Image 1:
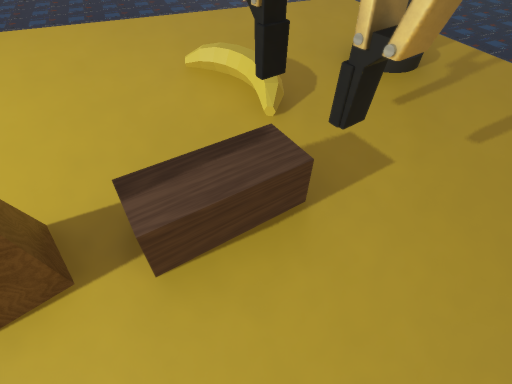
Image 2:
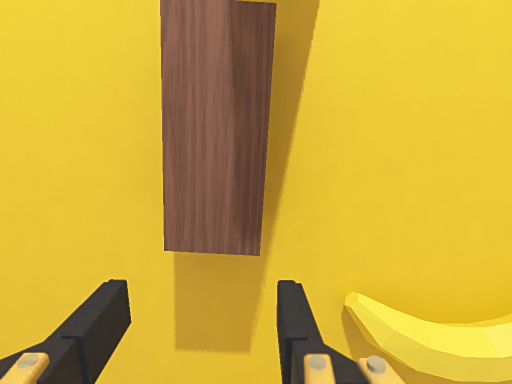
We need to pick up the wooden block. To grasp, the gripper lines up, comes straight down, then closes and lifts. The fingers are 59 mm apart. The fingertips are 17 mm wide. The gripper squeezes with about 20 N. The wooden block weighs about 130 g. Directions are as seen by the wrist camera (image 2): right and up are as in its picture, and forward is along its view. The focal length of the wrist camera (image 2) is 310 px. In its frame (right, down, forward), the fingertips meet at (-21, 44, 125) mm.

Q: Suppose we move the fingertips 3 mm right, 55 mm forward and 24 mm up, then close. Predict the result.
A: It's held firmly, and lifts cleanly.

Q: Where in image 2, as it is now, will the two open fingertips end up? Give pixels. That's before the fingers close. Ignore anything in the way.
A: (174, 226) and (275, 227)
